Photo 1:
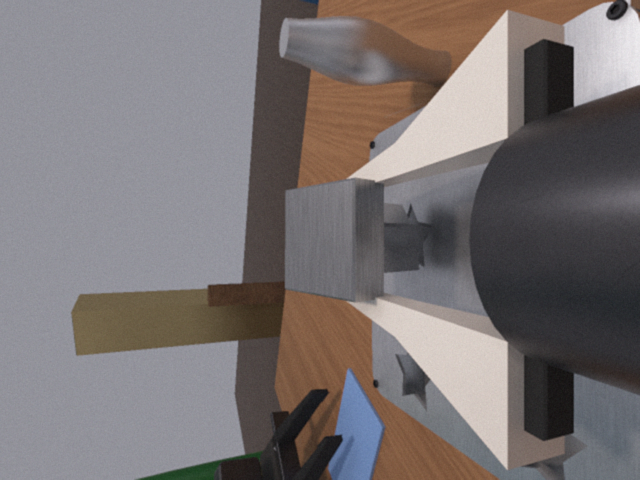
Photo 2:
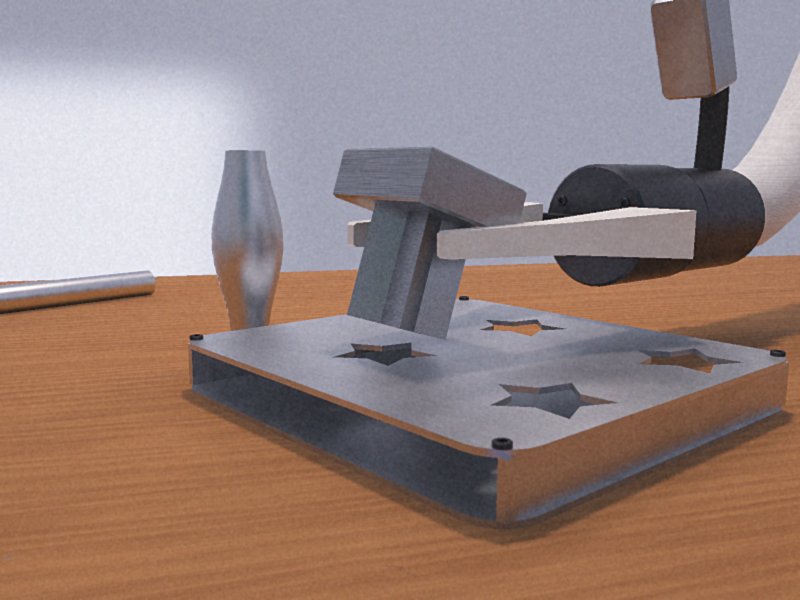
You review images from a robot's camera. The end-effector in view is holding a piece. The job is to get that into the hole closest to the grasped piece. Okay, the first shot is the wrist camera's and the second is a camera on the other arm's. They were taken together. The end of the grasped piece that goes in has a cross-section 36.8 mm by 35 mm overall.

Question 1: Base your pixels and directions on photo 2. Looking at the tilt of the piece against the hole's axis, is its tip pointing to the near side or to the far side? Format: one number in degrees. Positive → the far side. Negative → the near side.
-12
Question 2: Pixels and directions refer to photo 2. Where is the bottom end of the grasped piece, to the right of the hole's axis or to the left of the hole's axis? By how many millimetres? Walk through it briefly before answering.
Tip at [395, 327], hole at [383, 352]
Gap along the axis ≈ 9.0 mm
Pushed straight in, it lands at [394, 351]
Its miss has a component of 11.1 px right
Scale that way ≈ 2.72 px/mm
Offset = 11.1 / 2.72 = 4.1 mm
=> right, 4.1 mm
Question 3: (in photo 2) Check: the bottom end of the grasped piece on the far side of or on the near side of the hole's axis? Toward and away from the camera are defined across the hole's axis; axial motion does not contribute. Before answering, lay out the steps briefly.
Photo 2: tip at [395, 327], hole at [383, 352]
Photo 1: tip at [402, 240], hole at [411, 238]
Let g be the gap along the axis, d the offset away from photo 2's camera, and s the offset to the right in photo 2
s ≈ 4.1 mm
In photo 2 it looks 9.2 mm out along the axis: 0.97 g + 0.23 d = 9.2
In photo 1 it looks 1.0 mm across the axis (down is positive): -0.78 d + 0.62 s = 1.0
Solving: g = 9.0 mm, d = 2.0 mm
=> far side
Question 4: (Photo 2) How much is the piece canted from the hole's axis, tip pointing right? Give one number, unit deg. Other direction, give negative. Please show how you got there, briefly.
Tip at [395, 327]
50 mm back along its center line: [428, 196]
If it were straight, that would be at [395, 189]
The difference has a component of 33.3 px right
At about 2.75 px/mm, that's 33.3 / 2.75 = 12.1 mm
Its back end leans asin(12.1 / 50) = 14° that way, so its tip points left
=> -14
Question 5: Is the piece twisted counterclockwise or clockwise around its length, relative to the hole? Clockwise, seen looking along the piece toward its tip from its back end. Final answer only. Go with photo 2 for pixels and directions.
clockwise
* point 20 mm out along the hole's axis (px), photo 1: [380, 238]
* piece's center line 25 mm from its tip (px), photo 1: [370, 240]
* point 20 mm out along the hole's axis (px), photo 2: [383, 298]
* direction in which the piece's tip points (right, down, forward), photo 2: [-0.25, 0.97, -0.03]
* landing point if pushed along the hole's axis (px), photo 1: [415, 240]
